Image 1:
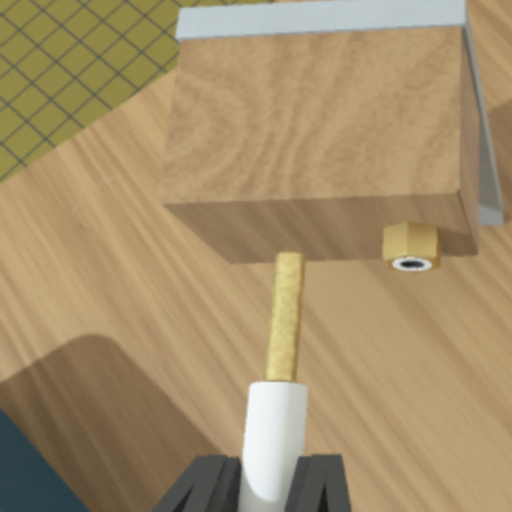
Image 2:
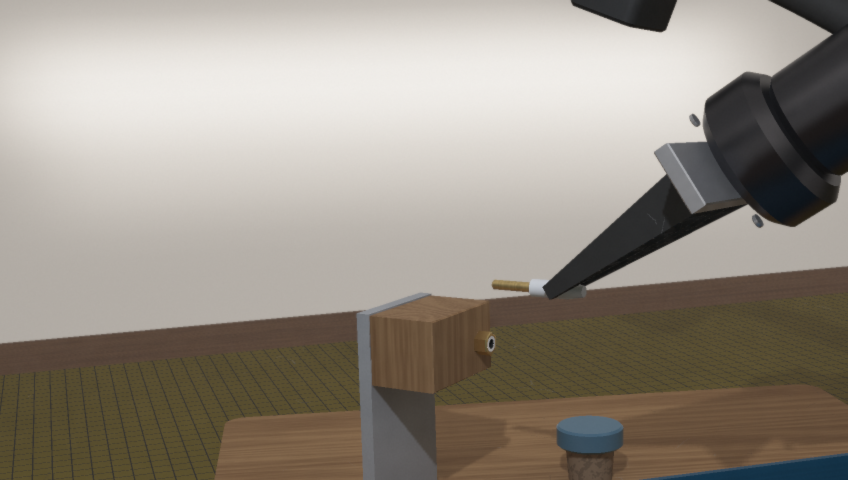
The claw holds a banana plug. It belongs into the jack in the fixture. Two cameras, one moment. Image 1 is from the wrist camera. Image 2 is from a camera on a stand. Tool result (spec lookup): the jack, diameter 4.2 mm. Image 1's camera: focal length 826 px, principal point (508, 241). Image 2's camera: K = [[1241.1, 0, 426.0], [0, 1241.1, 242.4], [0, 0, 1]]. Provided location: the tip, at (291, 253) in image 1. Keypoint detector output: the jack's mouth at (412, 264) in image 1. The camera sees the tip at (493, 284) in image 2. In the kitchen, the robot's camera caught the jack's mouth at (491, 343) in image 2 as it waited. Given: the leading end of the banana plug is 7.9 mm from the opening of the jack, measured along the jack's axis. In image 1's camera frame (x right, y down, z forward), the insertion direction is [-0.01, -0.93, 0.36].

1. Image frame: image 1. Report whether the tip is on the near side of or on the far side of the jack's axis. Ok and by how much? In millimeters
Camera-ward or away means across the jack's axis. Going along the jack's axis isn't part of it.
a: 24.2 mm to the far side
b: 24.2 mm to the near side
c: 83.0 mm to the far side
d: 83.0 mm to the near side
b

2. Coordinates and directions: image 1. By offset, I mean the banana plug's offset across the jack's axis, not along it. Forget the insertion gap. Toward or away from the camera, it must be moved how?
Away from the camera

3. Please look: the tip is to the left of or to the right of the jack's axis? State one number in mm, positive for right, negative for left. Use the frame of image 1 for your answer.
-17.8

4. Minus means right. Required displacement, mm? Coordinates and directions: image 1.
-17.8 mm

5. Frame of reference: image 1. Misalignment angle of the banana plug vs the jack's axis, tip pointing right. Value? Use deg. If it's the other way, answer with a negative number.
0.0
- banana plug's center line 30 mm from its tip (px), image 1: (270, 486)
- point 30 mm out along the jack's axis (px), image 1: (406, 446)
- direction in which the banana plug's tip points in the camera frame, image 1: [-0.01, -0.93, 0.36]
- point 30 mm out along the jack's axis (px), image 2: (555, 351)
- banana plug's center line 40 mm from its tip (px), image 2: (583, 291)
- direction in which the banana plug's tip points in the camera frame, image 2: [-0.85, -0.05, 0.53]
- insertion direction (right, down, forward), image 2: [-0.85, -0.05, 0.53]
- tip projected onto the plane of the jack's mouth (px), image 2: (476, 283)
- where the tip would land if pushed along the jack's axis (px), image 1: (296, 199)

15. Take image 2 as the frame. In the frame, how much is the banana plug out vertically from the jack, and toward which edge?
24.5 mm, toward the top edge
